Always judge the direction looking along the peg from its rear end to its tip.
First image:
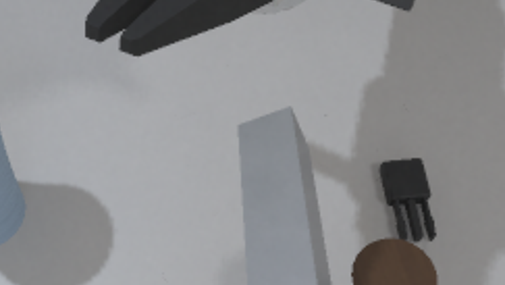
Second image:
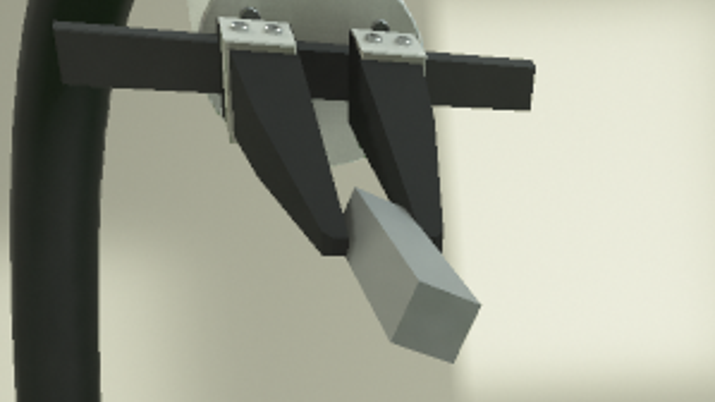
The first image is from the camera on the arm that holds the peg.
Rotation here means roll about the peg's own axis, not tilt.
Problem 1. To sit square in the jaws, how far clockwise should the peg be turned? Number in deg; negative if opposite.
+24
